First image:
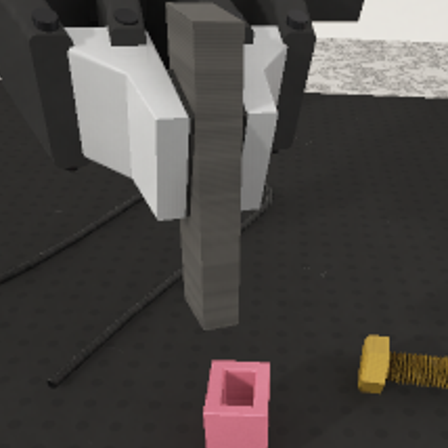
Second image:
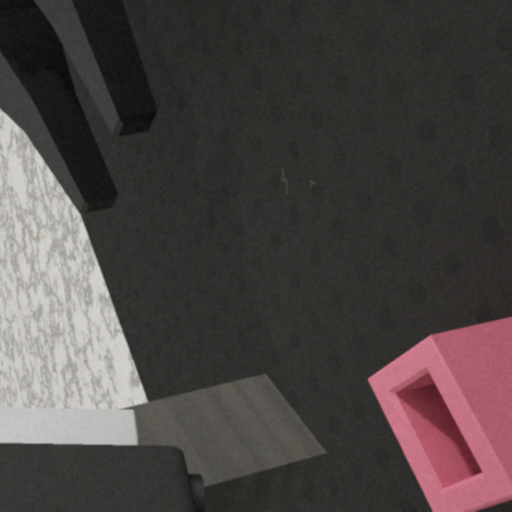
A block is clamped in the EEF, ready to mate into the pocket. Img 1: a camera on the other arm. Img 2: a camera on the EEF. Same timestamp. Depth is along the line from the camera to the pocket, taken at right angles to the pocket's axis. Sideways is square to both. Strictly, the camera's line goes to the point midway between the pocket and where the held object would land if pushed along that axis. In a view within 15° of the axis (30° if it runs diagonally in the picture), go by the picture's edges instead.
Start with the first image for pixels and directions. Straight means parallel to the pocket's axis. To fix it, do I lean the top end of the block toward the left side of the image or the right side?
Left side

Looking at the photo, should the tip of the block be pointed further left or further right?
It should be pointed further right.

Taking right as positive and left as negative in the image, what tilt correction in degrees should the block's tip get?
2°

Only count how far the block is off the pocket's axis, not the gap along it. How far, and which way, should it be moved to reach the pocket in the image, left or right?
7 mm right

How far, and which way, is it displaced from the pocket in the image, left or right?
7 mm left

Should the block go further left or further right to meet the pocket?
right

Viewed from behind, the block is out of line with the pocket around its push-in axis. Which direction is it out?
Counterclockwise

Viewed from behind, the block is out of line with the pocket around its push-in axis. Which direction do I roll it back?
Clockwise

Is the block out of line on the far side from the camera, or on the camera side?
On the camera side, 3 mm.

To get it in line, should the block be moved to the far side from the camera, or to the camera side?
To the far side from the camera, 3 mm.

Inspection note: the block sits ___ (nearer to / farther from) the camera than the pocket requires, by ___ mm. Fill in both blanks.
Nearer to, 3 mm
